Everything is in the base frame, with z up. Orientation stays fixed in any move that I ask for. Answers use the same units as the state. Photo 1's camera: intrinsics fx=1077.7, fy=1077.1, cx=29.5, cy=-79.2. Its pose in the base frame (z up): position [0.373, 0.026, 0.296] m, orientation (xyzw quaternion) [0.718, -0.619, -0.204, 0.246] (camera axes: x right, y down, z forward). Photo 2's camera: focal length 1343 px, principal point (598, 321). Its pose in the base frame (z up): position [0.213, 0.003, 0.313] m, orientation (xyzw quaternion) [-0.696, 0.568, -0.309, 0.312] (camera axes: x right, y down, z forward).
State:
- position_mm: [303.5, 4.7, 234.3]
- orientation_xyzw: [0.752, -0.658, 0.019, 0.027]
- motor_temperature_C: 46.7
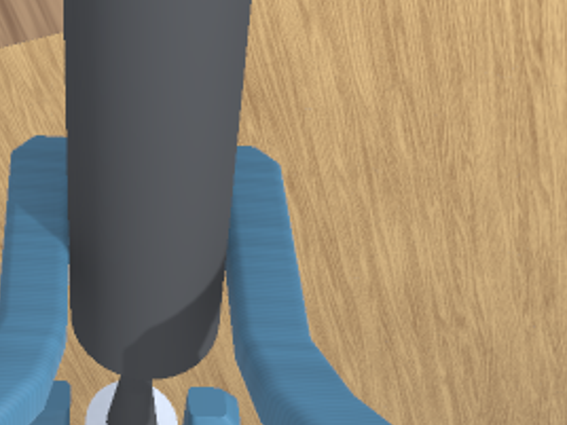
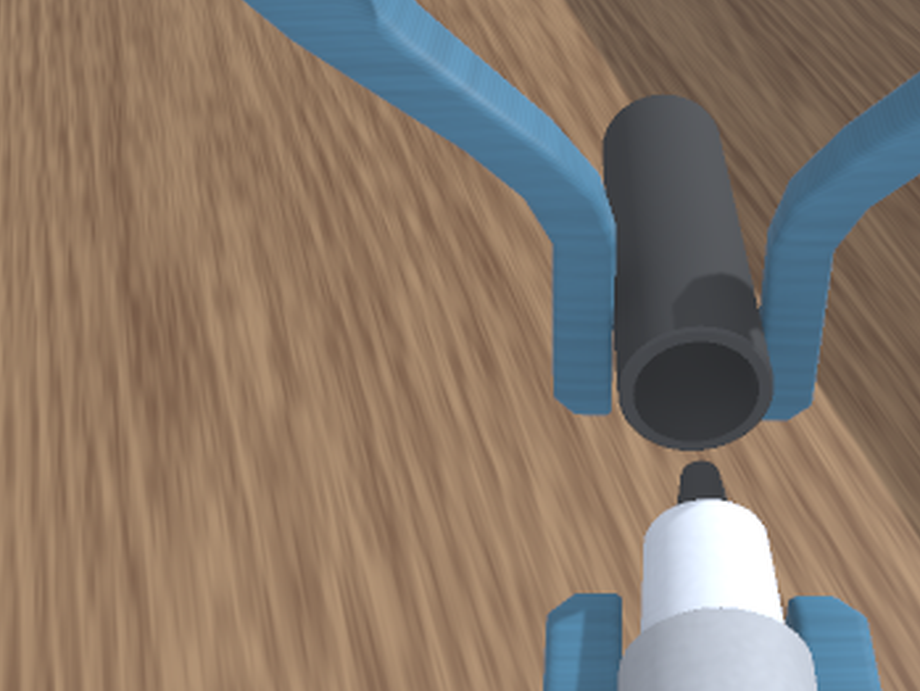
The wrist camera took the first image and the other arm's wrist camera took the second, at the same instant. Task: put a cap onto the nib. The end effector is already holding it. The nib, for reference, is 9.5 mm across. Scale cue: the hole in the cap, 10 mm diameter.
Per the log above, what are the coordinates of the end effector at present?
[303.5, 4.7, 234.3]
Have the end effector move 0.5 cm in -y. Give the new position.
[303.5, -0.3, 234.3]
